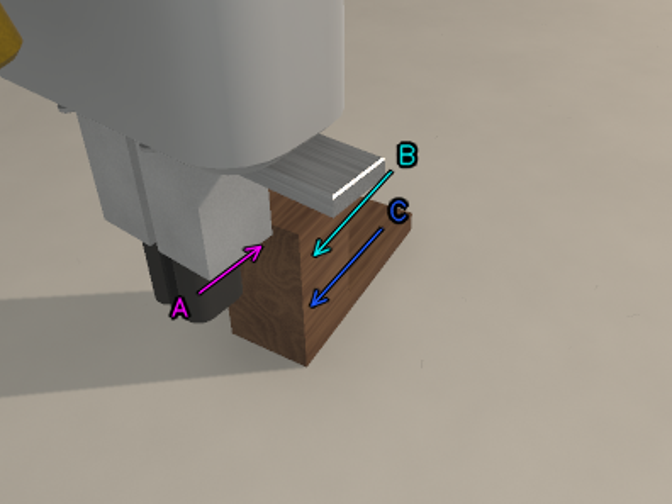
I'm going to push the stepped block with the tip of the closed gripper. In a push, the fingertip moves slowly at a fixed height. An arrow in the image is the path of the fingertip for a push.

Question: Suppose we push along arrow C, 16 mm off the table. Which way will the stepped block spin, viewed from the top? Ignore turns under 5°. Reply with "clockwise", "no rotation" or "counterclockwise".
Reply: clockwise
